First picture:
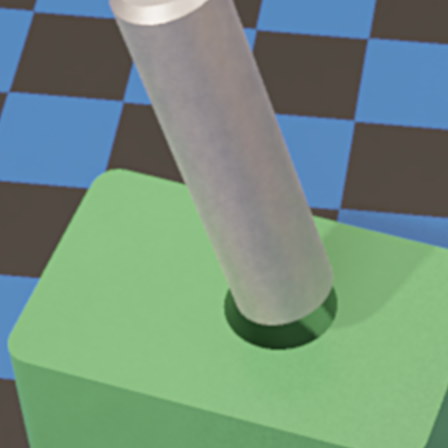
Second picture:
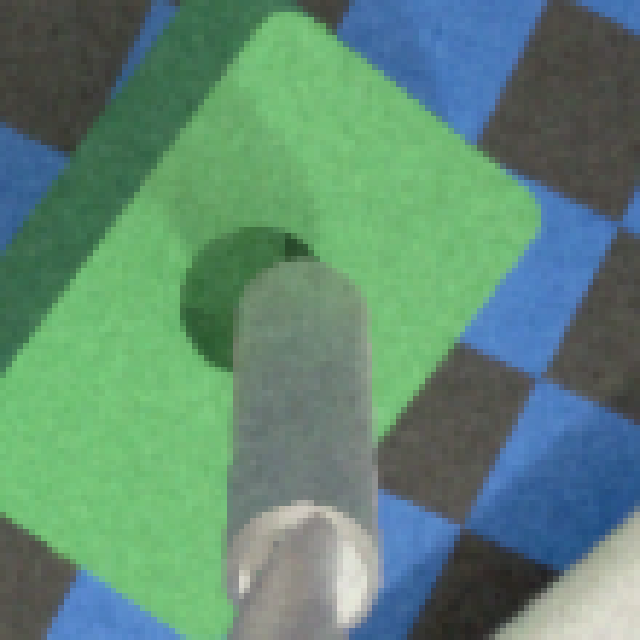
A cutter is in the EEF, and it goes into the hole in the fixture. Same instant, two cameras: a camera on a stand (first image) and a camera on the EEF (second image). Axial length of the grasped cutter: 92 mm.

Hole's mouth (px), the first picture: [280, 304]
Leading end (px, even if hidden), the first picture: [286, 293]
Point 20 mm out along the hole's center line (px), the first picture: [272, 175]
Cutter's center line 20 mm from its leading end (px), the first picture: [230, 150]
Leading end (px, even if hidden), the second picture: [302, 317]
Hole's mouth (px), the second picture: [255, 302]
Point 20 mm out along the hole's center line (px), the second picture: [294, 364]
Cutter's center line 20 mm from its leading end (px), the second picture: [302, 434]
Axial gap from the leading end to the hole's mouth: 5.3 mm
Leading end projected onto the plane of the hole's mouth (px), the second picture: [291, 301]
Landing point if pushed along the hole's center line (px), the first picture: [289, 325]

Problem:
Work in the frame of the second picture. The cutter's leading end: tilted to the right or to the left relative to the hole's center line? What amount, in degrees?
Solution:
9° right

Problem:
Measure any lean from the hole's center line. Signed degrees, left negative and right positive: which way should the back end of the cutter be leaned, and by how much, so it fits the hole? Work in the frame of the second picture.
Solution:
+9°

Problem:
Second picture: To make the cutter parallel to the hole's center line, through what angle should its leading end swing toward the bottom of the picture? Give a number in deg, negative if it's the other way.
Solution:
11

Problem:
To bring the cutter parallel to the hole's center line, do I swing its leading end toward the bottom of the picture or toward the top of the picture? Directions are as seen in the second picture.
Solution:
Down
